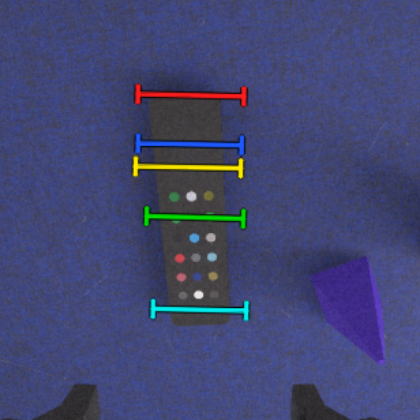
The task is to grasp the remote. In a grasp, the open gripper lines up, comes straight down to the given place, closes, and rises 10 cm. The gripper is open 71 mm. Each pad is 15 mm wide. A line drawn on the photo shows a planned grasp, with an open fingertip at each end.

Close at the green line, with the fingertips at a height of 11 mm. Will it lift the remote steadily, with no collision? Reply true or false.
true
